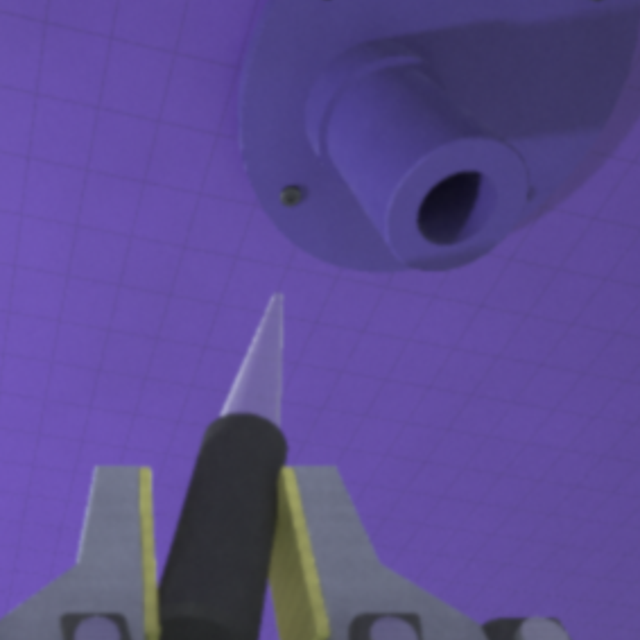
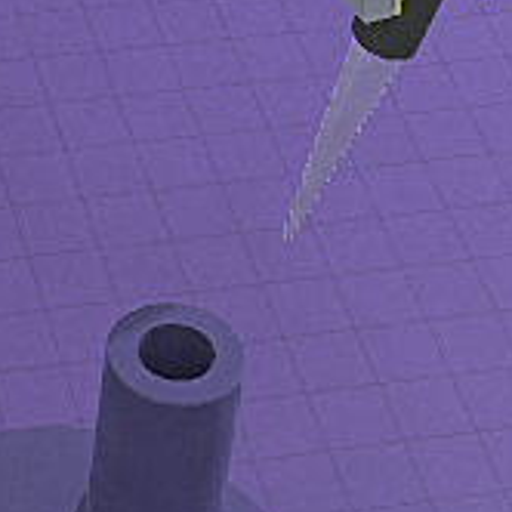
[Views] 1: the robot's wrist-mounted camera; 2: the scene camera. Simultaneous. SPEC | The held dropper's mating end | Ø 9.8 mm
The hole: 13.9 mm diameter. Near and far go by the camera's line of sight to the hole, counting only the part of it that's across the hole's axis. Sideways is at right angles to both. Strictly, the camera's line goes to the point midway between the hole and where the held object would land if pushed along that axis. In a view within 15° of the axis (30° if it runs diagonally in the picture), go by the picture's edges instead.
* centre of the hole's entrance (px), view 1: (456, 209)
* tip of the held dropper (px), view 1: (278, 297)
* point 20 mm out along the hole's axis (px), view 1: (502, 260)
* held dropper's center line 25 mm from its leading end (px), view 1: (262, 366)
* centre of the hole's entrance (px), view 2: (176, 352)
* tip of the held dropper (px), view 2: (286, 236)
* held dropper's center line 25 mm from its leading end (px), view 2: (337, 132)
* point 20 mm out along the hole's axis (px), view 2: (187, 271)
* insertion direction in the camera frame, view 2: [-0.06, 0.79, 0.61]
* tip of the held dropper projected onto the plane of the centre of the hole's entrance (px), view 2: (284, 250)
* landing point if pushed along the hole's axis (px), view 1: (274, 288)
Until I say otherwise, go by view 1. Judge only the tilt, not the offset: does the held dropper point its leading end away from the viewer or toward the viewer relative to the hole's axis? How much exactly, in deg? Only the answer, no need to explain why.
11.0° away
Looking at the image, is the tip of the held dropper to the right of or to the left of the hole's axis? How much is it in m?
0.0336 m left
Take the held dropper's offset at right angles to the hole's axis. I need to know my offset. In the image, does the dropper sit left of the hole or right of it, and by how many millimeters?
Left of it, 33.6 mm
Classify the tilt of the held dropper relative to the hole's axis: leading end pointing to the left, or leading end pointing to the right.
right
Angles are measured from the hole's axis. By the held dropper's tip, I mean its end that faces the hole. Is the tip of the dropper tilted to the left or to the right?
The tip is tilted to the right.
